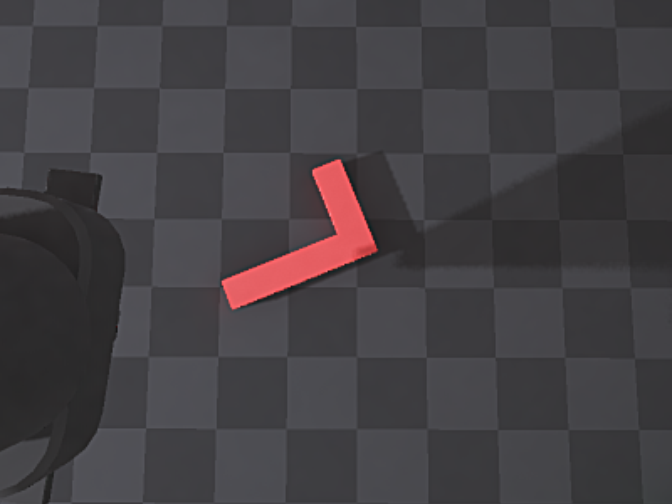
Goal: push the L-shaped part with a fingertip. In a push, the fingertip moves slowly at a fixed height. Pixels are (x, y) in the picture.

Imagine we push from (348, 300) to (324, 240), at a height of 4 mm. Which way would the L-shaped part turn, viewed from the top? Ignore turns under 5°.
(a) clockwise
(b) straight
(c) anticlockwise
c
